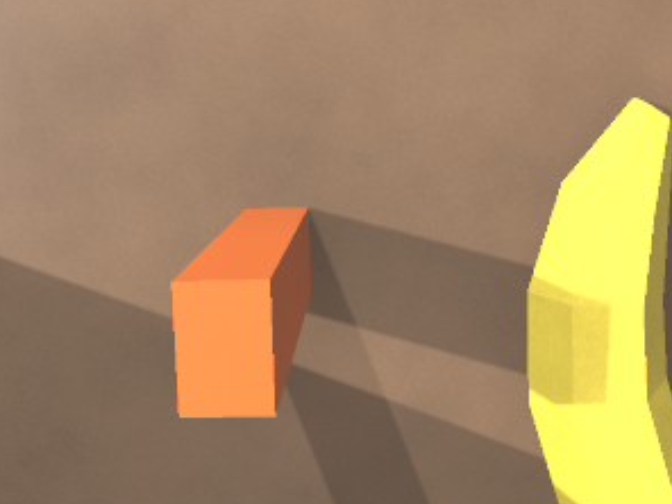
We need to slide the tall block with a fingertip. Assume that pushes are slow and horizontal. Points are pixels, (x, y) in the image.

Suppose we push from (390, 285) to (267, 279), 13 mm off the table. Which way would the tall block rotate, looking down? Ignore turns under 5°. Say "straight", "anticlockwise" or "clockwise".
clockwise
